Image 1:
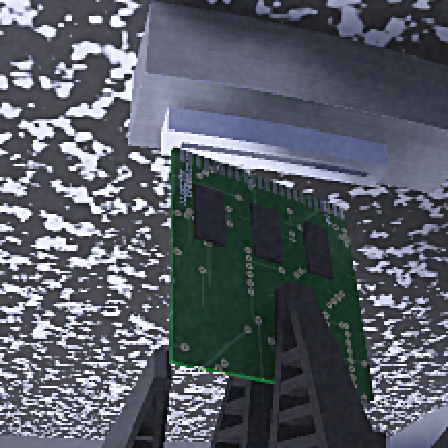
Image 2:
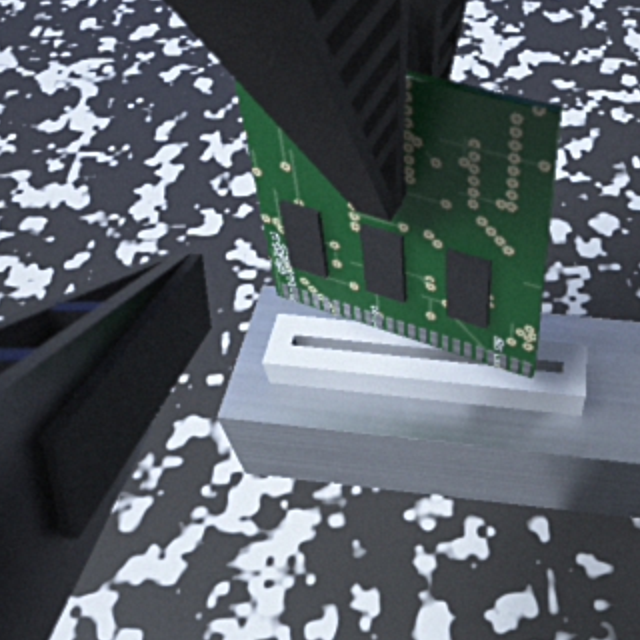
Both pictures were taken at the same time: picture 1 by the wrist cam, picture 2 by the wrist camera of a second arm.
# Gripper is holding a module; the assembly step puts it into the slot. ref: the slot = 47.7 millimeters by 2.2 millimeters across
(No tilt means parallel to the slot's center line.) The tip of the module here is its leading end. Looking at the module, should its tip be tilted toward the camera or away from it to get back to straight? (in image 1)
toward

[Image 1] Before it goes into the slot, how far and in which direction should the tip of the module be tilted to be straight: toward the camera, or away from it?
8° toward the camera

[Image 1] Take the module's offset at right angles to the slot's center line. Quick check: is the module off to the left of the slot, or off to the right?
It's off to the left.

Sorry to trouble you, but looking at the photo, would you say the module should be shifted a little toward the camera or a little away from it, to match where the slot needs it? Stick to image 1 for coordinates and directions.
away

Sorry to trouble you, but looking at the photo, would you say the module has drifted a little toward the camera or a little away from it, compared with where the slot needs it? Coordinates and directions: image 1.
toward

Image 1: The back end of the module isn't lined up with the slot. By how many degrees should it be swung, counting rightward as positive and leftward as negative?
-3°

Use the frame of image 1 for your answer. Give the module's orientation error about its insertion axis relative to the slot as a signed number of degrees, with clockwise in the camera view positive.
15°

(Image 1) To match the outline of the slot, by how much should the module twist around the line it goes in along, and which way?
Anticlockwise, 15°.

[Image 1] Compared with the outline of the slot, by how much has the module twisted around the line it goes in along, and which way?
Clockwise, 15°.
